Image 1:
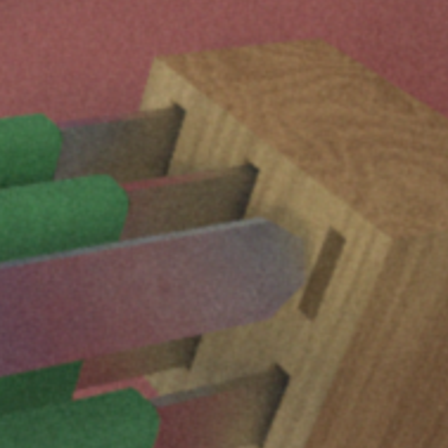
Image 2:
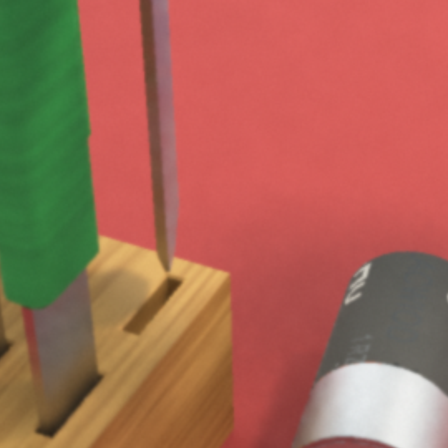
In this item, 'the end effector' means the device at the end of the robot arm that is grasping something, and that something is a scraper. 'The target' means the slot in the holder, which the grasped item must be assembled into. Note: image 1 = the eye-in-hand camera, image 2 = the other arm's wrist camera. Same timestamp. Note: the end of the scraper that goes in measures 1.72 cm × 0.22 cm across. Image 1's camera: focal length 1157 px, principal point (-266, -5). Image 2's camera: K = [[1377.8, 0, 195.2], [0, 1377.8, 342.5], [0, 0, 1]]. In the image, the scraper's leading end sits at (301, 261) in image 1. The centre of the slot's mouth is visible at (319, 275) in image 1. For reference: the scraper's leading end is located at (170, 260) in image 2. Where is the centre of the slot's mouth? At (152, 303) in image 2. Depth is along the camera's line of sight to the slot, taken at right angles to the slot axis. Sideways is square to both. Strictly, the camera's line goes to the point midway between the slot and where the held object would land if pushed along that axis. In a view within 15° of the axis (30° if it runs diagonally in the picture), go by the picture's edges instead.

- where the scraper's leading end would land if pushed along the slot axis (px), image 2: (171, 289)
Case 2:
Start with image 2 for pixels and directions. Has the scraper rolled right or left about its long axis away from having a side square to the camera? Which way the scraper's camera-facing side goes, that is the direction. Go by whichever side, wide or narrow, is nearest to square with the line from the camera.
left
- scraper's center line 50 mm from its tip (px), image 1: (54, 309)
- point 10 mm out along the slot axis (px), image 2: (149, 264)
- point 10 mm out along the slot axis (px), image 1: (274, 284)
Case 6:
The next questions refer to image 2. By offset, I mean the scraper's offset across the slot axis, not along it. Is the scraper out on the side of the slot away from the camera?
Yes
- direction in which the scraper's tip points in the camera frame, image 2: [0.04, 0.76, 0.65]
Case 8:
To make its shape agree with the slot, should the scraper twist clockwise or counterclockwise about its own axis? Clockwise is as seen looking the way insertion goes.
clockwise
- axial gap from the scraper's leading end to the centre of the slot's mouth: 7.3 mm
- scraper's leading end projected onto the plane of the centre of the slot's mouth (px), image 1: (334, 254)
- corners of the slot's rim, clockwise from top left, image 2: (166, 274), (183, 279), (138, 333), (121, 328)
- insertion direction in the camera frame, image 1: [0.94, -0.07, 0.33]
